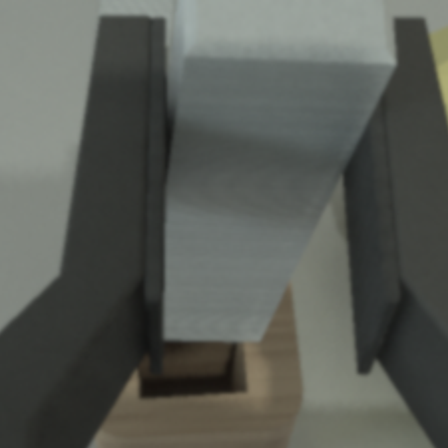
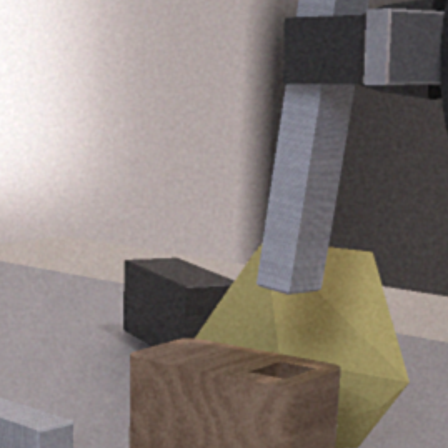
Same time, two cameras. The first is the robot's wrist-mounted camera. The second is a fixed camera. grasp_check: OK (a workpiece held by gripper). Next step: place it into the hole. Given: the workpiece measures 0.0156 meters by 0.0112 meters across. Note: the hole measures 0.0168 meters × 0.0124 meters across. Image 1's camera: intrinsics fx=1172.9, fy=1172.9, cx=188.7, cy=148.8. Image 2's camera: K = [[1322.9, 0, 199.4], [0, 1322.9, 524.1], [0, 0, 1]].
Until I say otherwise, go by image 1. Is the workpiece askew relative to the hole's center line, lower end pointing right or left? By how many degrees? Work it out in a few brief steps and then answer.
Lower end at x=202, y=302
50 mm back along its center line: x=242, y=160
If it were straight, that would be at x=212, y=121
The difference has a component of 30.8 px right
At about 9.97 px/mm, that's 30.8 / 9.97 = 3.1 mm
Its top leans asin(3.1 / 50) = 4° that way, so its lower end points left
Final answer: 4 degrees left

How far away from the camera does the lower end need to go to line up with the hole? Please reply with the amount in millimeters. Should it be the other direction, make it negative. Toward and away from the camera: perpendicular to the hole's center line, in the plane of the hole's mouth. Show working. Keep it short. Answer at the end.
Image 1: lower end at x=202, y=302, hole at x=191, y=357
Image 2: lower end at x=288, y=289, hole at x=282, y=370
Let g be the gap along the axis, d the offset away from image 1's camera, and s the offset to the right in image 1
s ≈ 1.3 mm
In image 1 it looks 7.6 mm out along the axis: 0.32 g + 0.95 d - 0.01 s = 7.6
In image 2 it looks 22.5 mm out along the axis: 0.97 g + 0.14 d + 0.19 s = 22.5
Solving: g = 22.9 mm, d = 0.3 mm
Final answer: -0.3

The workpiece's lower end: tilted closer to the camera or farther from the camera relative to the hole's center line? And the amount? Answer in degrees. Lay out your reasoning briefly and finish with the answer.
If it were straight, the workpiece would be seen about 21° from end-on
It's seen about 17° from end-on
Its top leans 21 - 17 = 4° closer to the camera, so its lower end points farther from the camera
Final answer: 4 degrees farther

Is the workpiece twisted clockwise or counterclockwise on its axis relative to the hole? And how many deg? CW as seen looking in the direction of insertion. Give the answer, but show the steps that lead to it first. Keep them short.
Across its lower end, its midline runs from x=152, y=300 to x=252, y=303
Matched to the hole, that would run from x=152, y=304 to x=252, y=300
So it's rolled about 4° clockwise
Final answer: 4 degrees clockwise

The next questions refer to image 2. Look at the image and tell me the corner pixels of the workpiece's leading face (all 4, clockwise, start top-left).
x=260, y=286, x=289, y=283, x=316, y=291, x=288, y=294

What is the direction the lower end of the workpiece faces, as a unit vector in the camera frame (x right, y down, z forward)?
[-0.13, 0.93, 0.35]

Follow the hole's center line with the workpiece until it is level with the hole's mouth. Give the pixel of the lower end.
x=284, y=369

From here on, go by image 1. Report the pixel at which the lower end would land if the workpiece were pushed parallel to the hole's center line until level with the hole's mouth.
x=199, y=355
